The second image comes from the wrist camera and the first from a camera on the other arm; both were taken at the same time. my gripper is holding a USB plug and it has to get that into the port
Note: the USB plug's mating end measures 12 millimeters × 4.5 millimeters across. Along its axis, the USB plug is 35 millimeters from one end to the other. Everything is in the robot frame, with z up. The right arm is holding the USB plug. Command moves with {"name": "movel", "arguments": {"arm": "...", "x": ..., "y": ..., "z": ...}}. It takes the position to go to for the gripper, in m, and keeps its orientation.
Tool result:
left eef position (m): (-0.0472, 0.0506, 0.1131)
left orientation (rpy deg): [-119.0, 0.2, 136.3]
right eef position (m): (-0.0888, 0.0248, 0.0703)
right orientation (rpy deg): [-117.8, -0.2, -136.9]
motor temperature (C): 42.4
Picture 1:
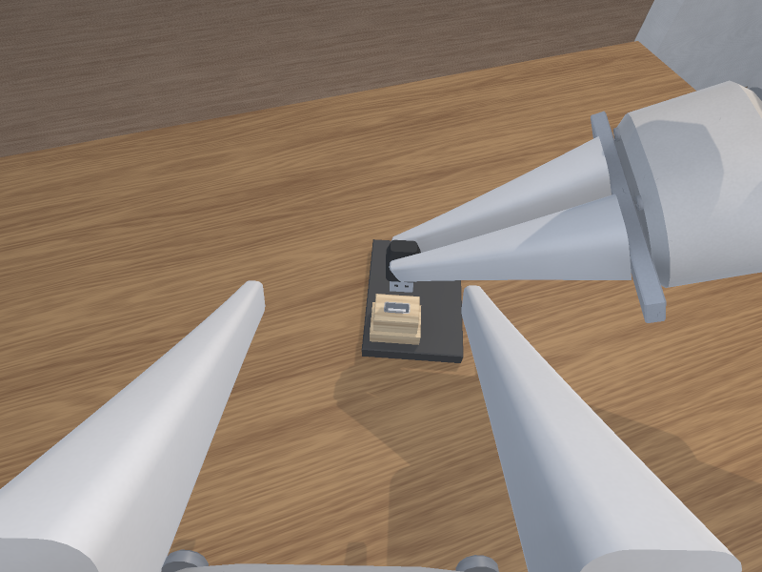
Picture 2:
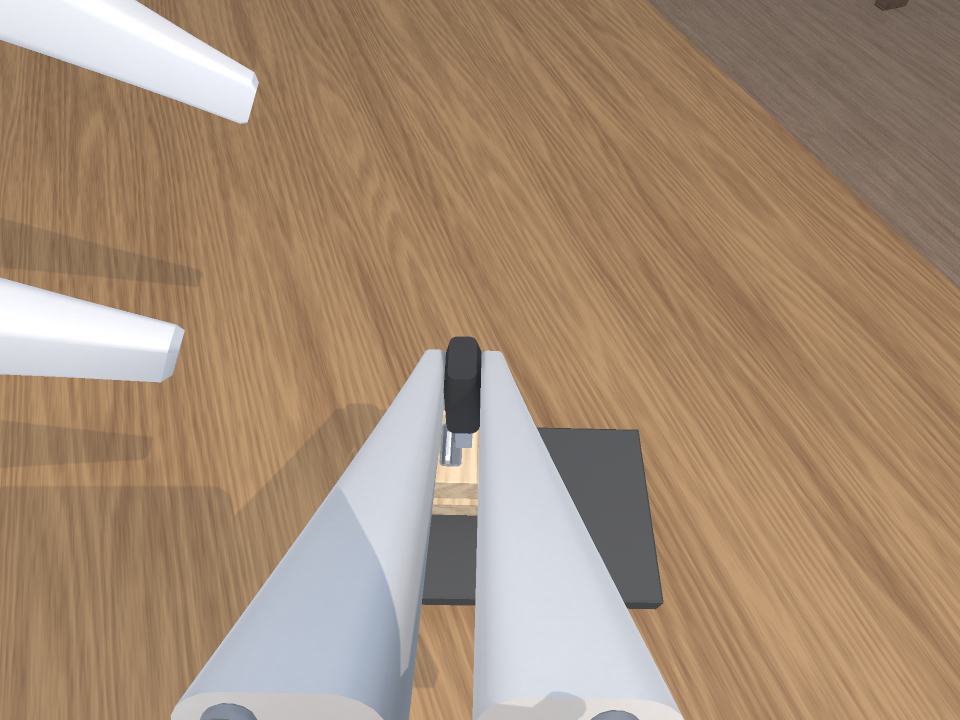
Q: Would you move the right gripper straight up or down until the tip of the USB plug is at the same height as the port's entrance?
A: {"name": "movel", "arguments": {"arm": "right", "x": -0.0888, "y": 0.0248, "z": 0.0572}}
